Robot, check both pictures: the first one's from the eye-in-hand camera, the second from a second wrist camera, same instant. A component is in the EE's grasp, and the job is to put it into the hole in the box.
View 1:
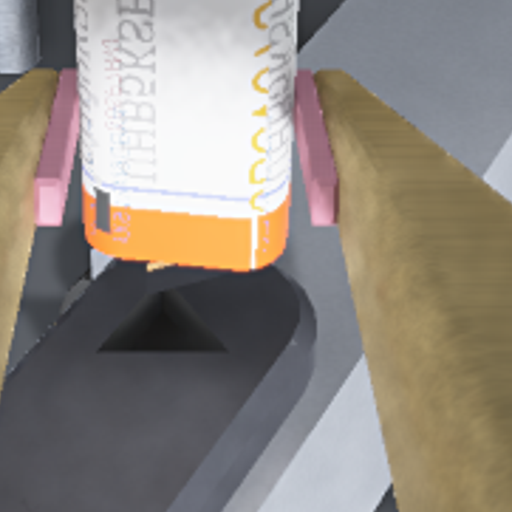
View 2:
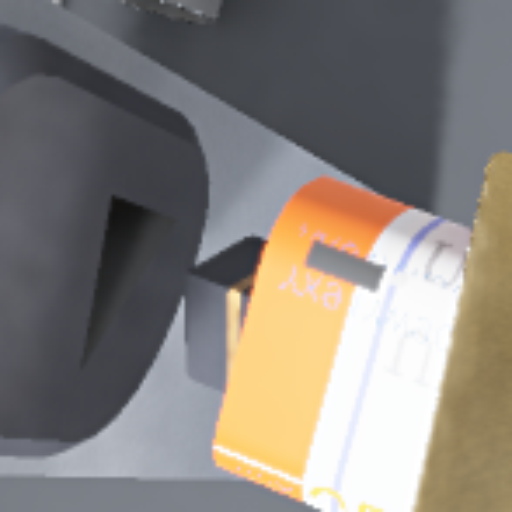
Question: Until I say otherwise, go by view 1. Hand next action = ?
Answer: Roll the component 21° clockwise, as seen from its rear end. Move the component 2.5 mm left and 4.2 mm towards the camera. Then slide it straight in.

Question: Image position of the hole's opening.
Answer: (162, 324)

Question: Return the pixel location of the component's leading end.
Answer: (186, 263)

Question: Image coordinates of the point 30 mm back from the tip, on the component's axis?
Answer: (186, 22)

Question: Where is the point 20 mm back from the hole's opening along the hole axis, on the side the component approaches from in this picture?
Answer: (160, 172)

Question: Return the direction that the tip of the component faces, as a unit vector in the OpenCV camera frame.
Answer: [0.00, 0.83, 0.56]

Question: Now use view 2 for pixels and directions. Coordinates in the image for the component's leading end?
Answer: (206, 293)

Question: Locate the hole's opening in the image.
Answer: (124, 261)

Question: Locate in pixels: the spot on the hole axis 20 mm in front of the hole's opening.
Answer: (392, 367)

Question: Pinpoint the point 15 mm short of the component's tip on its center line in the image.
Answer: (403, 371)

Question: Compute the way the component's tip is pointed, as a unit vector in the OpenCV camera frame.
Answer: [-0.92, -0.29, 0.27]

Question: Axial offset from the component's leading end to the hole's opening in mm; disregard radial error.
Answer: 4.7 mm

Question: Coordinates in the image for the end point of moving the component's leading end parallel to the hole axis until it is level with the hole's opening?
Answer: (147, 270)

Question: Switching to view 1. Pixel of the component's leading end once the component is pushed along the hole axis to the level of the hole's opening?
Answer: (186, 296)

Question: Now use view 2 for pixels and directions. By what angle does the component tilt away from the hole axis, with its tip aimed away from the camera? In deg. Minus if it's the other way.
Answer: 0
